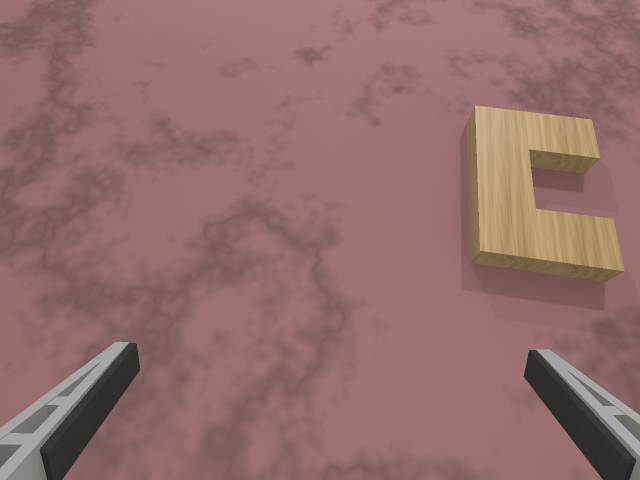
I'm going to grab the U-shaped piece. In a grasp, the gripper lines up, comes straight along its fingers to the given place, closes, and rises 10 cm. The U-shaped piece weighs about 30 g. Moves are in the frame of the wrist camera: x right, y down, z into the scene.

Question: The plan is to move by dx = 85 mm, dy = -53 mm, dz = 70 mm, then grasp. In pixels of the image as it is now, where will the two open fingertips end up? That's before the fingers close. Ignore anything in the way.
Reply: [401, 190] and [632, 194]

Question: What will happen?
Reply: The fingers miss it, and close on air.
